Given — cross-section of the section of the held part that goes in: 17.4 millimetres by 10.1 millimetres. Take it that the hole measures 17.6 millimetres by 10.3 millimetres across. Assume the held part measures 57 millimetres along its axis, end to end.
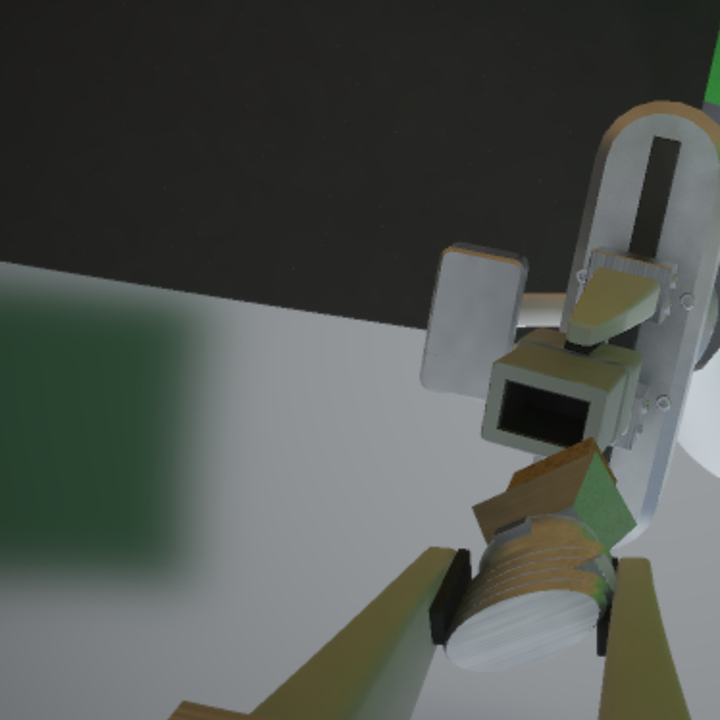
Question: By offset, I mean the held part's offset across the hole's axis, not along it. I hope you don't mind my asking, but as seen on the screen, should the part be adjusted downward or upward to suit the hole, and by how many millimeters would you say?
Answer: Upward, 8 mm
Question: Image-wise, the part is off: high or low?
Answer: Low
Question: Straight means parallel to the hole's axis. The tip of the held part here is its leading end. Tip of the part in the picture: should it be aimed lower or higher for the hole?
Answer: lower
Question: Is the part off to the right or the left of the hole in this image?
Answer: The right
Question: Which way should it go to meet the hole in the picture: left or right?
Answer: Left
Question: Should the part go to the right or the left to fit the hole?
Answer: It should go to the left.
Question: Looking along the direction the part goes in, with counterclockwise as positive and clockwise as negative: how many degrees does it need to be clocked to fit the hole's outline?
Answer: -39°
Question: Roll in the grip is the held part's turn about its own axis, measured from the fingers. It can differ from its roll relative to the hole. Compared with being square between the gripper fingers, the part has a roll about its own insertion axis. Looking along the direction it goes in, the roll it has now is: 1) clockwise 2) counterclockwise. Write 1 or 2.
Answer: 2
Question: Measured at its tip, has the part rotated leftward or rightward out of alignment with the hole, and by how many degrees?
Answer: Leftward, 7°
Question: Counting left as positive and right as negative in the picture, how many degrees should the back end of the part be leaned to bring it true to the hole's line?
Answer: 7°
